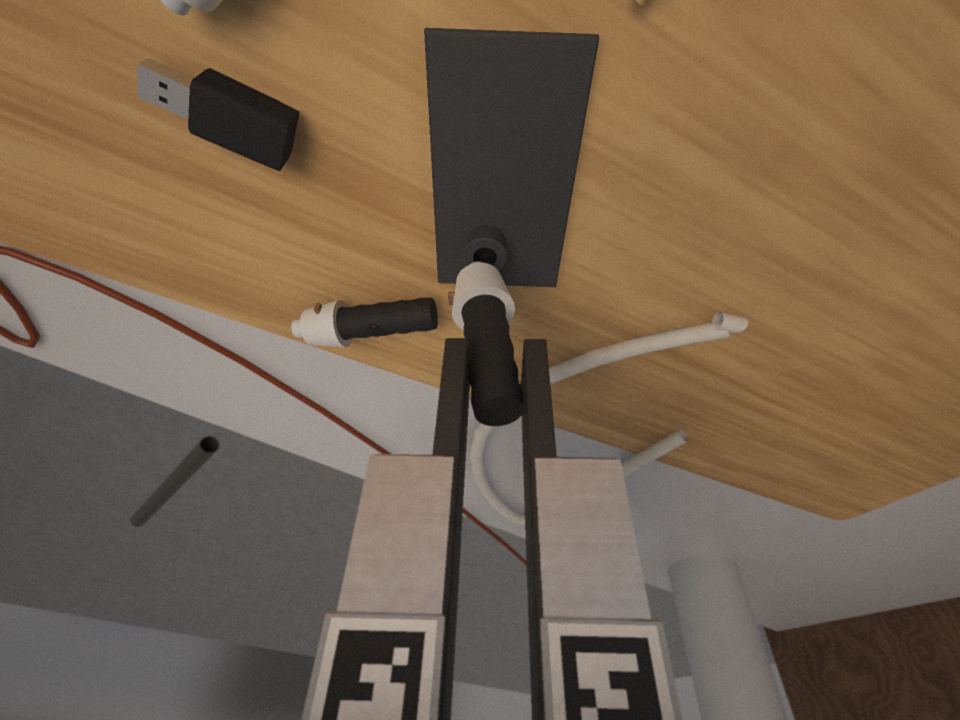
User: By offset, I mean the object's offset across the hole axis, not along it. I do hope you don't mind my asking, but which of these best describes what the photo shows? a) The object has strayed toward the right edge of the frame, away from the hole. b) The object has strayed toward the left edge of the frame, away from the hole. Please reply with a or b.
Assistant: b
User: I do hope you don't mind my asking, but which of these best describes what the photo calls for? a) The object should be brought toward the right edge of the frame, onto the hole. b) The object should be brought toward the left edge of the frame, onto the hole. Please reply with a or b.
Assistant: a
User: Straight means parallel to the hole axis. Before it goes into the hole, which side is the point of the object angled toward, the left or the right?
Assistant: It's angled toward the left.
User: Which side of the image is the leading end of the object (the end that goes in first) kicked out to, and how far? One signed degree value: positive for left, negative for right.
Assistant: 7.4°
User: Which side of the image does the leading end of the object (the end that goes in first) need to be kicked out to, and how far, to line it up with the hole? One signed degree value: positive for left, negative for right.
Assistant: -7.4°
